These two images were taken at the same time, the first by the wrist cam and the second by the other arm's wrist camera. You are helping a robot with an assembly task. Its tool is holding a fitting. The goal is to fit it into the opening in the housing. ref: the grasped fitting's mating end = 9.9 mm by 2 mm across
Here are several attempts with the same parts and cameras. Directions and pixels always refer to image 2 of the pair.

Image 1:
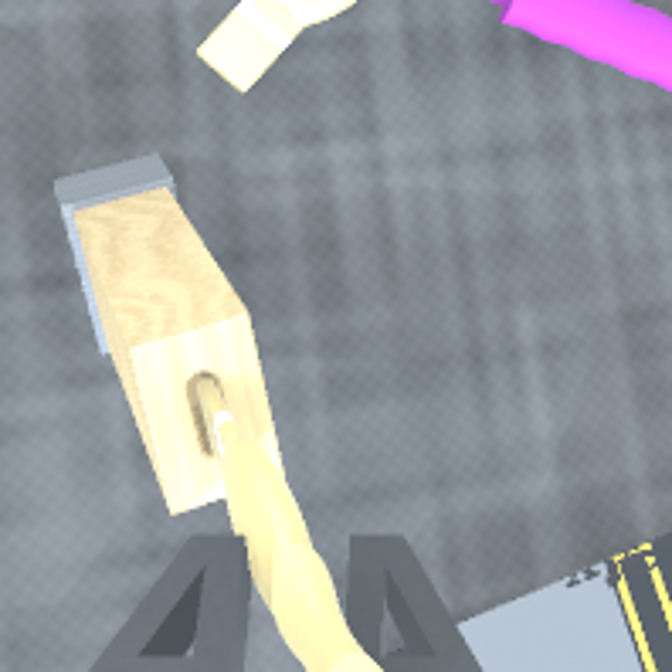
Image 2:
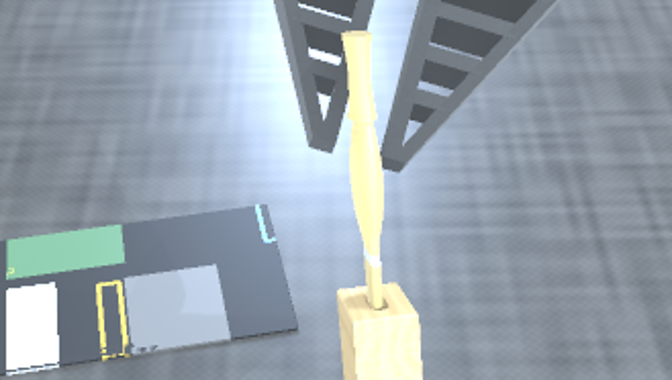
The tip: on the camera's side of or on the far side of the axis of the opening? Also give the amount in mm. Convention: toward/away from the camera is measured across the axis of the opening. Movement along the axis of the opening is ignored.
0.3 mm to the camera's side

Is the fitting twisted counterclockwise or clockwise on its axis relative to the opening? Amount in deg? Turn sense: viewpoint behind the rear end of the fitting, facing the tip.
0.0°
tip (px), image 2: [375, 300]
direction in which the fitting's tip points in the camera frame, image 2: [0.08, 0.93, 0.35]

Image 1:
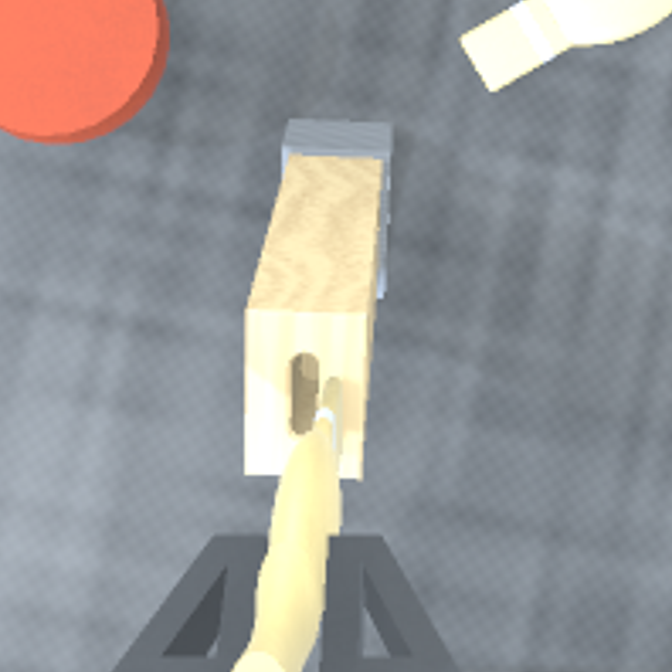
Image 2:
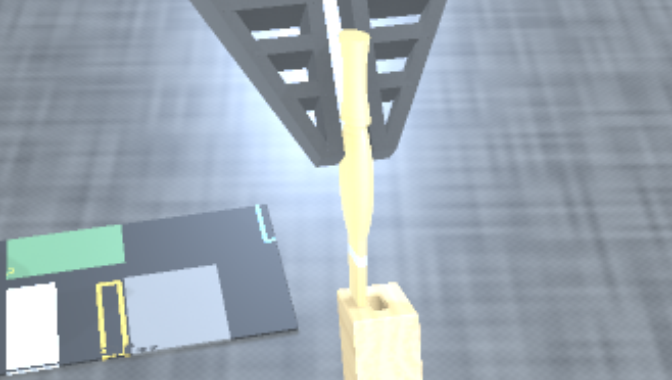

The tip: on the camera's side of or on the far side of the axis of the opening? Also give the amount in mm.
1.1 mm to the far side

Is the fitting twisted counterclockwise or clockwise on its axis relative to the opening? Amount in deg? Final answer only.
2.9° counterclockwise
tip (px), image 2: [358, 297]
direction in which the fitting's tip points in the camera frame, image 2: [0.03, 0.90, 0.43]

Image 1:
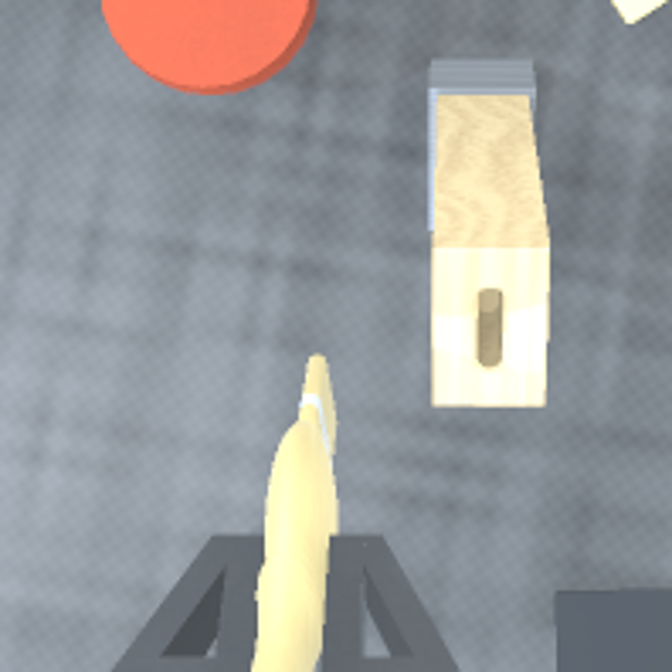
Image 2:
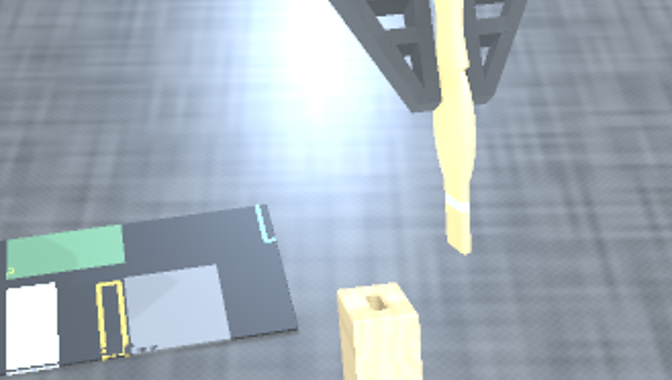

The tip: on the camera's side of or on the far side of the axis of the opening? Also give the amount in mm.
7.0 mm to the far side

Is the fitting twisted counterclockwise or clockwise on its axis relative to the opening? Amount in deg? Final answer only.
7.8° counterclockwise
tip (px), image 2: [458, 247]
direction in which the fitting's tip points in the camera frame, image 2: [0.09, 0.91, 0.40]
